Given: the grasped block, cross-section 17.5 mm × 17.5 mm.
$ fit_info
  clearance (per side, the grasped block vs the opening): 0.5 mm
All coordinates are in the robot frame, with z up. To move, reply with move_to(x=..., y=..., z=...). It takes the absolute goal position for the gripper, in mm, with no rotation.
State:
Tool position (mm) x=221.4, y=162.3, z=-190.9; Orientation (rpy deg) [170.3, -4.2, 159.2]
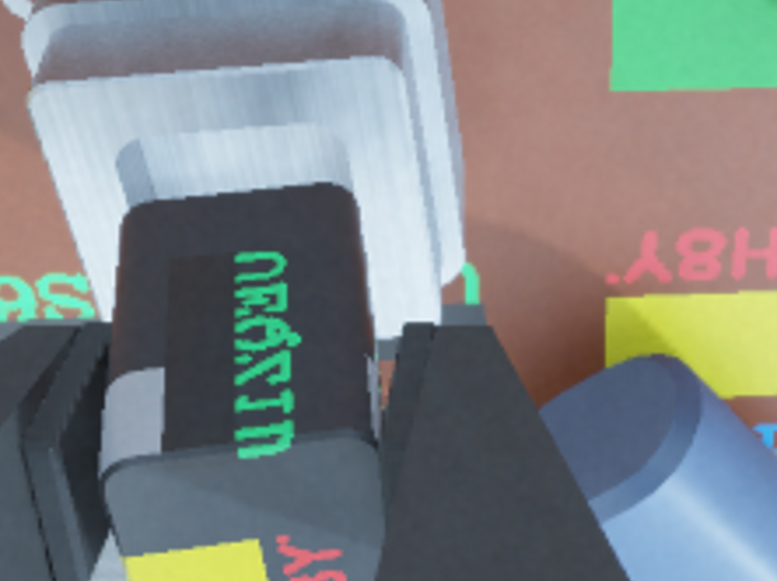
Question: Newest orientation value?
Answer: [170.3, -4.2, 159.2]
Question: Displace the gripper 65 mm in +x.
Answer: move_to(x=286.4, y=162.3, z=-190.9)
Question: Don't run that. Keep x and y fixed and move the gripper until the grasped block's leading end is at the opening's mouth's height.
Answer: move_to(x=221.4, y=162.3, z=-201.4)
